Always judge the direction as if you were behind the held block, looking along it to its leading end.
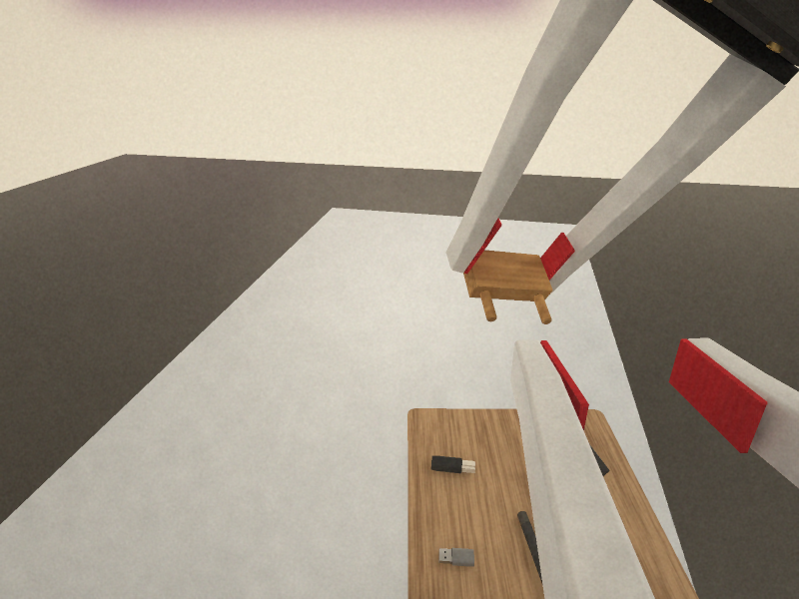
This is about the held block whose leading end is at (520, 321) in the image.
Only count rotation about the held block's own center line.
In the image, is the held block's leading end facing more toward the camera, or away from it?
Toward
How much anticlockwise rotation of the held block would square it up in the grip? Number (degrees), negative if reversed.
12
